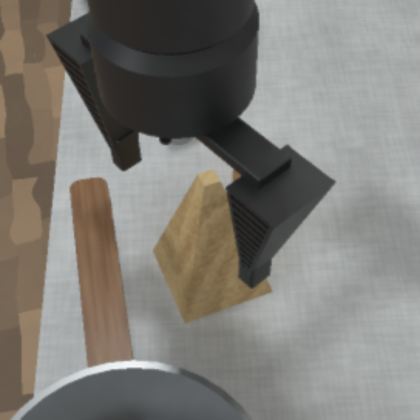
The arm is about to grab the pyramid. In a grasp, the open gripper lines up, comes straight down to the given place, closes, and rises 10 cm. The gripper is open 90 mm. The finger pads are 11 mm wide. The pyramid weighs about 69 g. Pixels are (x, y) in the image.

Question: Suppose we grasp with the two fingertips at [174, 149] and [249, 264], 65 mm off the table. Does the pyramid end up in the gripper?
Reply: Yes
